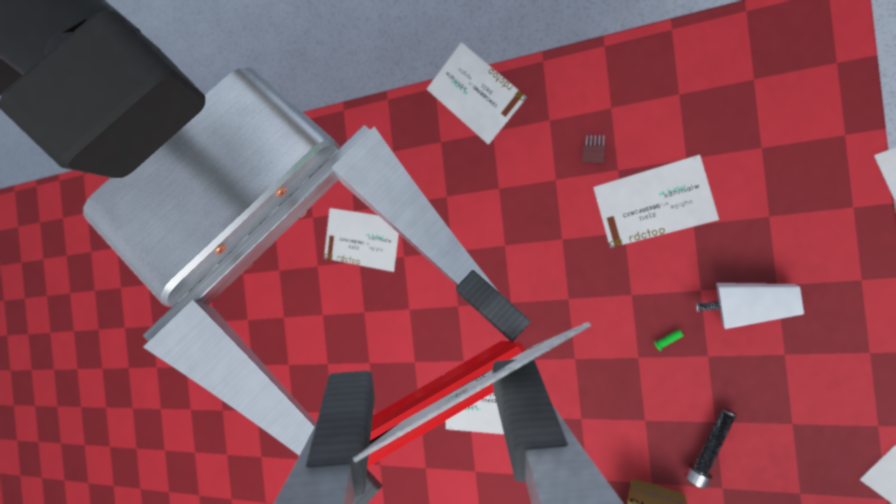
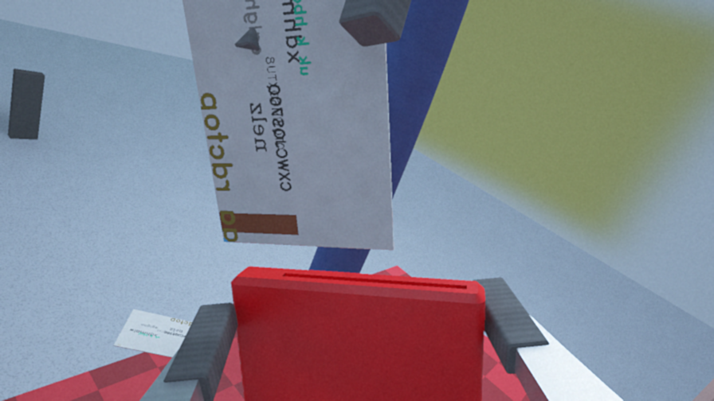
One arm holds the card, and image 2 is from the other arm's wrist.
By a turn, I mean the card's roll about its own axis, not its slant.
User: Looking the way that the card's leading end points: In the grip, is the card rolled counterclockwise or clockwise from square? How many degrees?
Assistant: 25° counterclockwise
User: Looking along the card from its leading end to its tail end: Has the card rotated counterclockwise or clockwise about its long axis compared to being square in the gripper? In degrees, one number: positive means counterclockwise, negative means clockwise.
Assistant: -25
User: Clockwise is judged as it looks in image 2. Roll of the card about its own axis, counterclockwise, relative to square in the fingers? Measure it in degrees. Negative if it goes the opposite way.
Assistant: 25
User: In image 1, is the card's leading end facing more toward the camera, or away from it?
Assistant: Away
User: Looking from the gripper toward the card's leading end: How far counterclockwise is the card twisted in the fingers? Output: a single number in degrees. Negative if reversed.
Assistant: 25
